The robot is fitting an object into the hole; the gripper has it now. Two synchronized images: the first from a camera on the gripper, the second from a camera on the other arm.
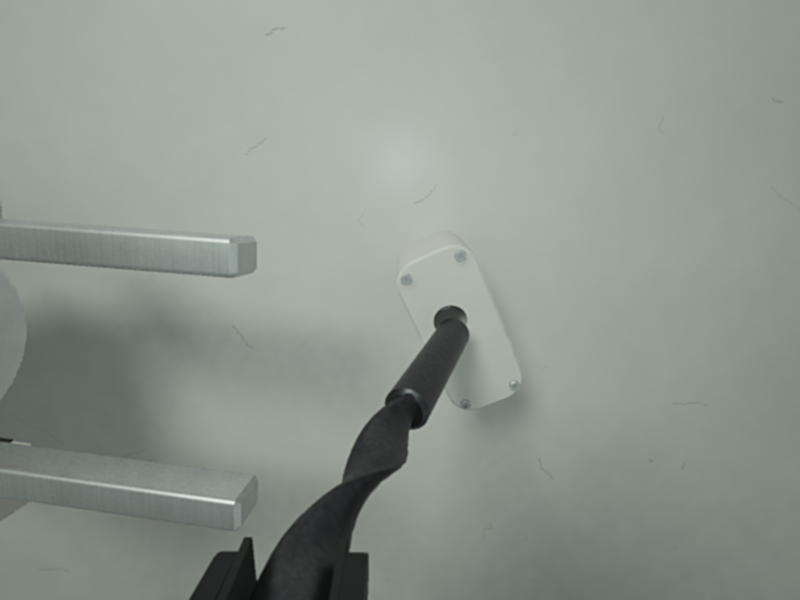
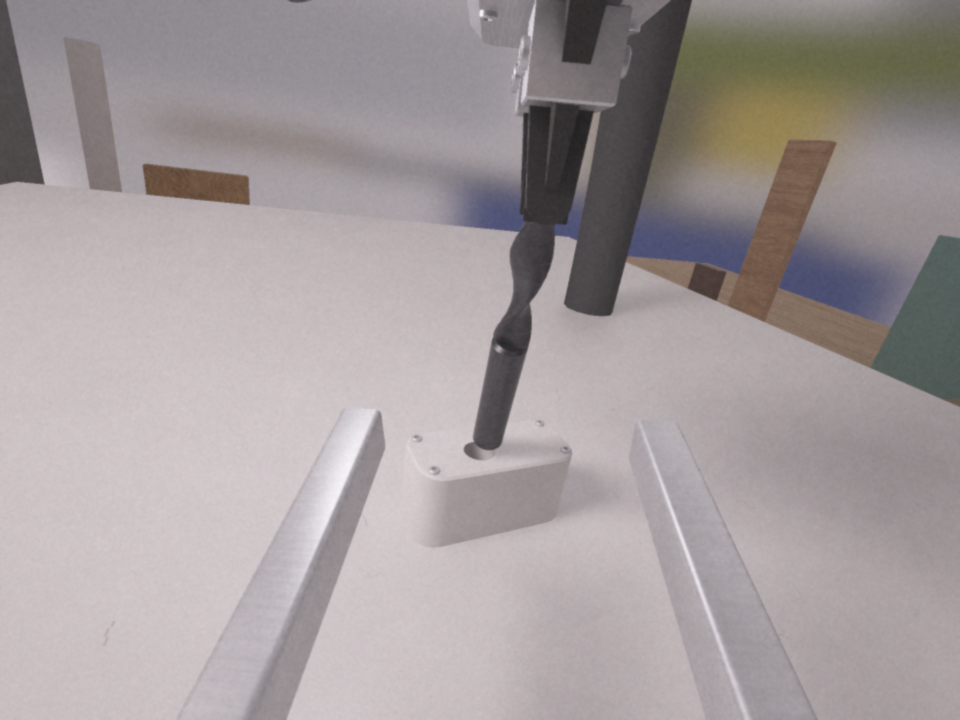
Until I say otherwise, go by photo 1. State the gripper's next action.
Swing the object's rear end 20° to the right and 7° further from the camera, pivoting on its leading end. Shift the object 0.28 cm nearer to the camera. Then guide it straight in.
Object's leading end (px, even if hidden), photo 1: (454, 332)
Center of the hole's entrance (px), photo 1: (450, 321)
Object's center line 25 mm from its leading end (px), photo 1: (437, 360)
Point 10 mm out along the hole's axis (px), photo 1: (453, 330)
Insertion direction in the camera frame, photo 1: [0.00, -0.32, 0.95]
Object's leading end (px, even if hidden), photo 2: (487, 439)
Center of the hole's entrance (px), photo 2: (479, 450)
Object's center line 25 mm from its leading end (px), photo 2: (496, 401)
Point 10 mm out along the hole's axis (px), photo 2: (482, 431)
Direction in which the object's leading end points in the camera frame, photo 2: [-0.13, 0.71, 0.69]
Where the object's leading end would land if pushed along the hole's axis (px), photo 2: (485, 450)
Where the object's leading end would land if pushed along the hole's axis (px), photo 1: (452, 327)
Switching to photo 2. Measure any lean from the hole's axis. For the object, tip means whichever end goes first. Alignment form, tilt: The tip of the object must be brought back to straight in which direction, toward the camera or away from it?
The tip must be brought back 21° toward the camera.
